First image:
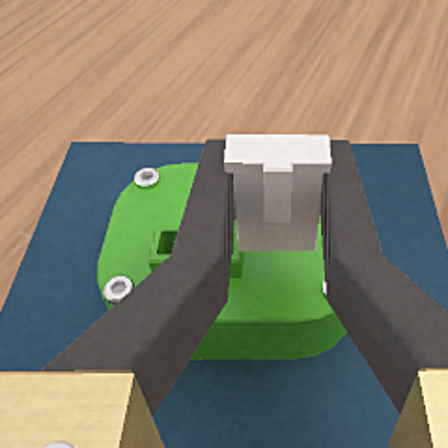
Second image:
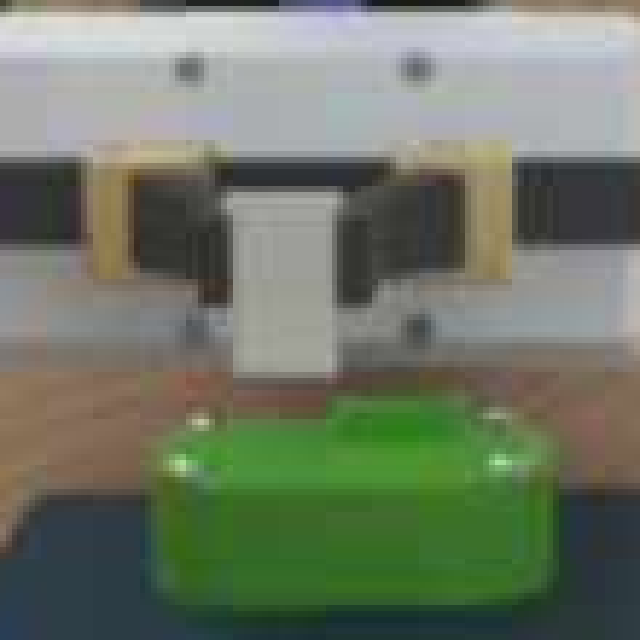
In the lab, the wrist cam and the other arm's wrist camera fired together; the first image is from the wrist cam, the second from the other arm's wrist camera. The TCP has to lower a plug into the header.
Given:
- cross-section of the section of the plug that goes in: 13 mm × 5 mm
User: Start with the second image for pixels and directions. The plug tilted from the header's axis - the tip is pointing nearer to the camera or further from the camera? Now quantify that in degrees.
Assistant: 2° nearer
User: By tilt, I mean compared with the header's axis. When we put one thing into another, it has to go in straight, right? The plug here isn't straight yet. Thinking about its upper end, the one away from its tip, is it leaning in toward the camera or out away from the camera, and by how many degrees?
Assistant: Out away from the camera, 2 degrees.
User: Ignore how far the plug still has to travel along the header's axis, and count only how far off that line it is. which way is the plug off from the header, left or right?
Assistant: left
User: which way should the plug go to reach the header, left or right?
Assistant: right
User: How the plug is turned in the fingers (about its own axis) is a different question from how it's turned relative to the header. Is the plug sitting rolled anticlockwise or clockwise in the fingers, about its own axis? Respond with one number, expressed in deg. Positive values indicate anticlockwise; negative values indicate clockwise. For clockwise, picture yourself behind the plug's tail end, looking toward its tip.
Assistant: 0
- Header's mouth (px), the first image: (196, 242)
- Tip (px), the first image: (277, 239)
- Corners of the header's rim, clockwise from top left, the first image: (160, 230), (235, 230), (233, 254), (156, 255)
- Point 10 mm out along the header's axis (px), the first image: (189, 205)
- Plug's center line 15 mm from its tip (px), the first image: (277, 182)
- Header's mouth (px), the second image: (398, 396)
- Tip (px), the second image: (286, 373)
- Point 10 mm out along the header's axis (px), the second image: (397, 317)
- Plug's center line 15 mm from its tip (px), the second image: (284, 253)
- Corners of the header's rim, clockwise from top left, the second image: (346, 393), (451, 392), (452, 400), (345, 401)
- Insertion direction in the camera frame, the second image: [-0.01, 0.99, 0.10]
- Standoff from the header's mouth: 0.0028 m
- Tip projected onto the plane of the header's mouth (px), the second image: (286, 395)
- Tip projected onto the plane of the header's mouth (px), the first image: (277, 249)
